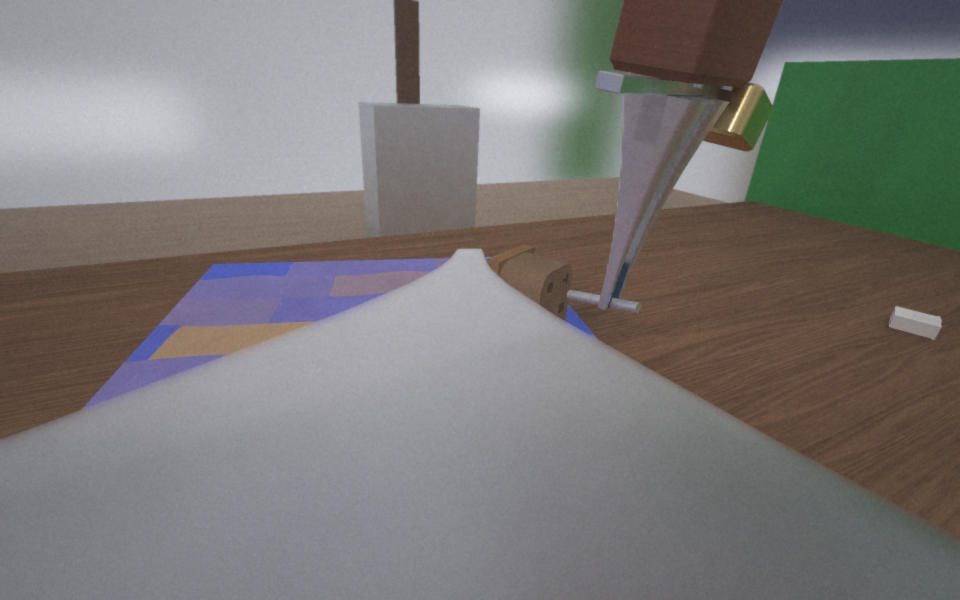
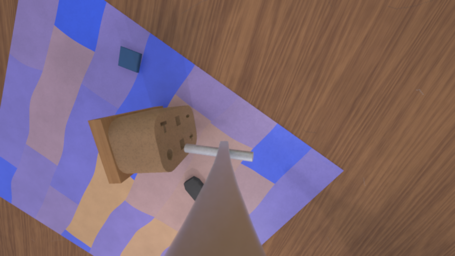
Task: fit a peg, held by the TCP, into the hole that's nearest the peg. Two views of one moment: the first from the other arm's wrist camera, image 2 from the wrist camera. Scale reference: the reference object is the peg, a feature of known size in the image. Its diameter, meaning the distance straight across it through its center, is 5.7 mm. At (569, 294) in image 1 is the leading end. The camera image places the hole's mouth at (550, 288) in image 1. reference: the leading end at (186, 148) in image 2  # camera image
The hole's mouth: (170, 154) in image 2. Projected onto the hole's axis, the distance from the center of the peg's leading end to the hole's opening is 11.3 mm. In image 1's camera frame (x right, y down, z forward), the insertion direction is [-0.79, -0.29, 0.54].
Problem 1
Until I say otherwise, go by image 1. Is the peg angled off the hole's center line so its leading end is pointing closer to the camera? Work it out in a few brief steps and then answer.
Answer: If it were straight, the peg would be seen about 68° from end-on
It's seen about 58° from end-on
Its tail end leans 68 - 58 = 10° closer to the camera, so its leading end points farther from the camera
=> no
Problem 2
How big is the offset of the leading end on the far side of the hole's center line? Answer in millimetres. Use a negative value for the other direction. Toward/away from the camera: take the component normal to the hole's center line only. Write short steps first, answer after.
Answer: Image 1: leading end at (569, 294), hole at (550, 288)
Image 2: leading end at (186, 148), hole at (170, 154)
Let g be the gap along the axis, d the offset away from image 1's camera, and s the offset downward in image 1
s ≈ -0.1 mm
In image 1 it looks 11.7 mm out along the axis: 0.91 g + 0.42 d = 11.7
In image 2 it looks -3.4 mm across the axis (down is positive): -1.0 d + 0.04 s = -3.4
Solving: g = 11.3 mm, d = 3.4 mm
=> +3.4
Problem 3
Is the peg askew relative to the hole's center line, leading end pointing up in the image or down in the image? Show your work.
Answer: Leading end at (569, 294)
30 mm back along its center line: (615, 303)
If it were straight, that would be at (617, 309)
The difference has a component of 5.4 px up in the image
At about 1.81 px/mm, that's 5.4 / 1.81 = 3.0 mm
Its tail end leans asin(3.0 / 30) = 6° that way, so its leading end points down in the image
=> down
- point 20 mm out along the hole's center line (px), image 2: (199, 152)
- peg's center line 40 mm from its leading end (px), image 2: (247, 156)
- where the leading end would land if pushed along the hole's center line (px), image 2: (170, 148)
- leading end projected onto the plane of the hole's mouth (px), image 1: (552, 289)
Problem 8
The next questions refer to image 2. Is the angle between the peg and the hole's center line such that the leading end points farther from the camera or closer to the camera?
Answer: farther
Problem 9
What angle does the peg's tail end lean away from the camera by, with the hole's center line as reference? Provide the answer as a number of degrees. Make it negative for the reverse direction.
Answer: -6
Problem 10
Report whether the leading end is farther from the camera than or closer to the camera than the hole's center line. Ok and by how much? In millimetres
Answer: farther, 0.1 mm
